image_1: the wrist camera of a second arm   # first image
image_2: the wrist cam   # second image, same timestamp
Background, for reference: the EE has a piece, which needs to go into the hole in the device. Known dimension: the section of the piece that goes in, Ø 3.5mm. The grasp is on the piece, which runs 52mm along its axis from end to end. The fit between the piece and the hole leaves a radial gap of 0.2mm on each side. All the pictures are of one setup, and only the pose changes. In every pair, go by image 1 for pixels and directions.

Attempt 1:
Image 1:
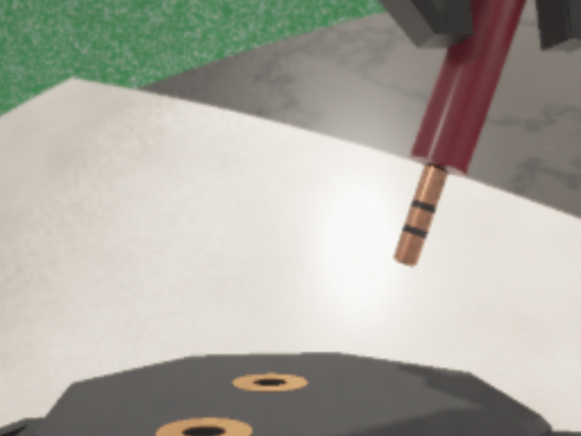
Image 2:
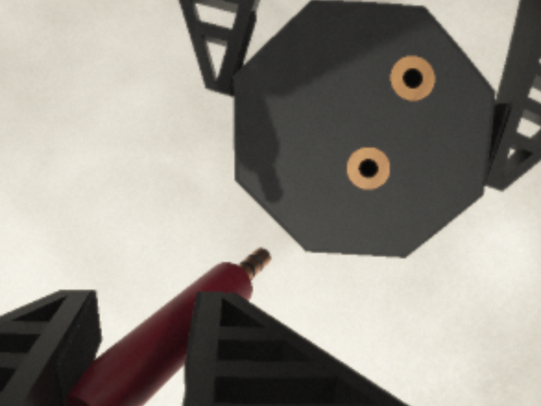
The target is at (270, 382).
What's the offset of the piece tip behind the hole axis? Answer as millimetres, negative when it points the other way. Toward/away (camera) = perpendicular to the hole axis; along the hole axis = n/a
17.4
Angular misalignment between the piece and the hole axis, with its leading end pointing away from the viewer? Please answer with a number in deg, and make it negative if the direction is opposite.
-2
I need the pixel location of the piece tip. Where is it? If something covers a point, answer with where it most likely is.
(403, 265)
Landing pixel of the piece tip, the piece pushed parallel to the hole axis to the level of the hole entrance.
(399, 355)

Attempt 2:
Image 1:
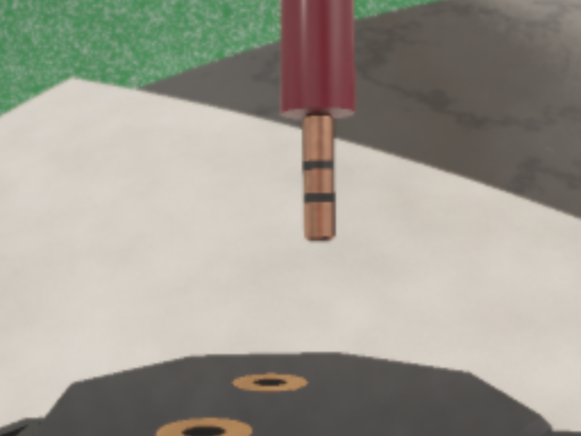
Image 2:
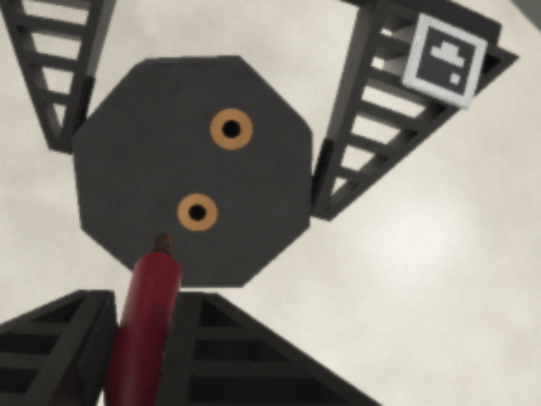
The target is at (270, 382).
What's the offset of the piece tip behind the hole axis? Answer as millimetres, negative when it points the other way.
0.4
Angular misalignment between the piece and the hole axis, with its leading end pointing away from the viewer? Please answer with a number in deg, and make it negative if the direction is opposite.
-1
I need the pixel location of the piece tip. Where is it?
(319, 241)
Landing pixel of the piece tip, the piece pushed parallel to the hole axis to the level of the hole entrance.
(317, 381)

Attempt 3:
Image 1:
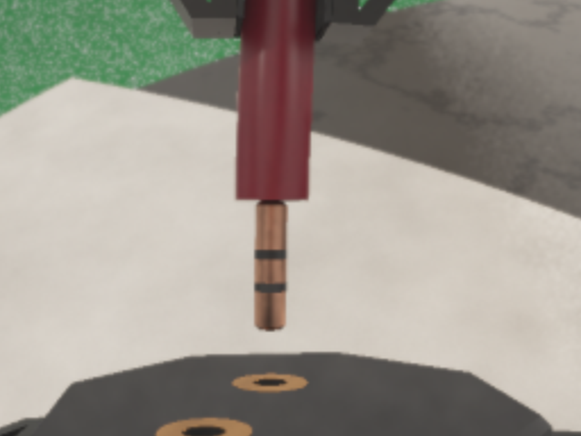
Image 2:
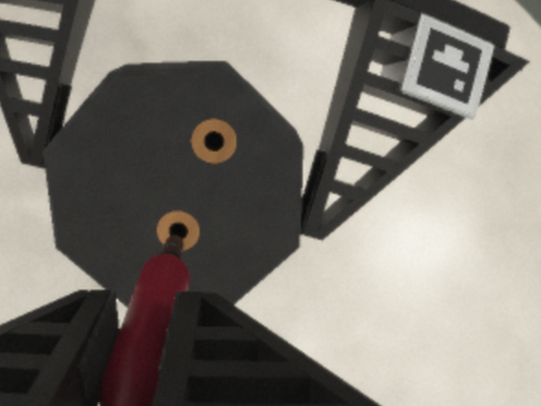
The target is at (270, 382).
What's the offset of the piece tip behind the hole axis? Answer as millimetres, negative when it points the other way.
0.0
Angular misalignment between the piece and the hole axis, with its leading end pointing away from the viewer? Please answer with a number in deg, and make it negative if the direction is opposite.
0
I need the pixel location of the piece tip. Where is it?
(270, 329)
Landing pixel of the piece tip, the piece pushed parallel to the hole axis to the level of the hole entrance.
(270, 382)

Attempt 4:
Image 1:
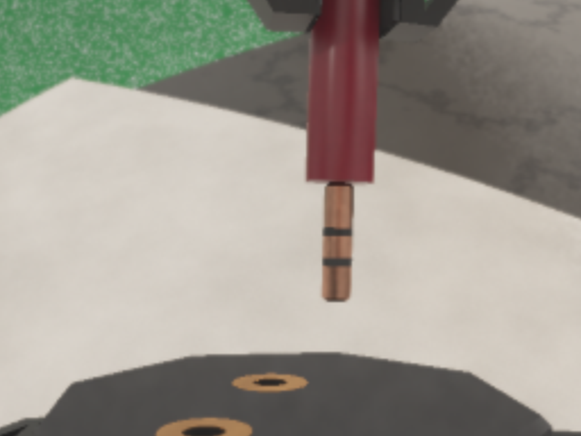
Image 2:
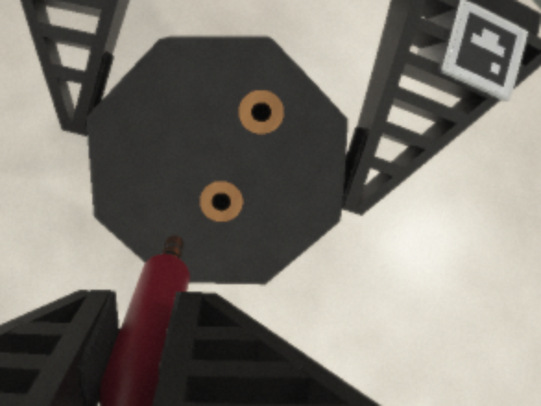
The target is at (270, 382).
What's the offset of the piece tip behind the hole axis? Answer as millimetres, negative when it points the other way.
6.4
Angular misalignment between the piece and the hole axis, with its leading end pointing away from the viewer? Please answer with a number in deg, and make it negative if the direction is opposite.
0
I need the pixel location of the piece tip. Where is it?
(336, 301)
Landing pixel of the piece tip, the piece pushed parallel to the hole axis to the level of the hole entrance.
(334, 370)
